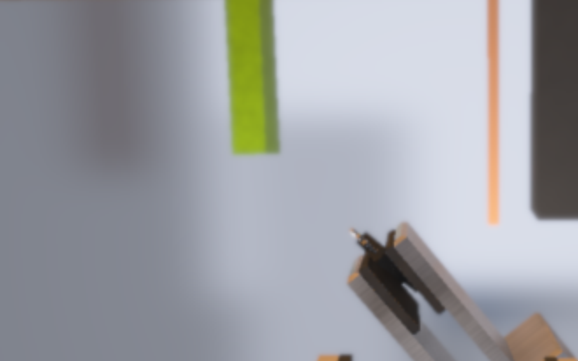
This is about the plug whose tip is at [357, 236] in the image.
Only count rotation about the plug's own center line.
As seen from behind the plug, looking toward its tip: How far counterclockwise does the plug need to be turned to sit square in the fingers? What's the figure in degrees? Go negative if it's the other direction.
12
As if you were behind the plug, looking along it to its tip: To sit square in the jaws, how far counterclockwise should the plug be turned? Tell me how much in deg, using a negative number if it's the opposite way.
12
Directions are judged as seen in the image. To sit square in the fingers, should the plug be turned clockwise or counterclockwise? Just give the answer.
Clockwise
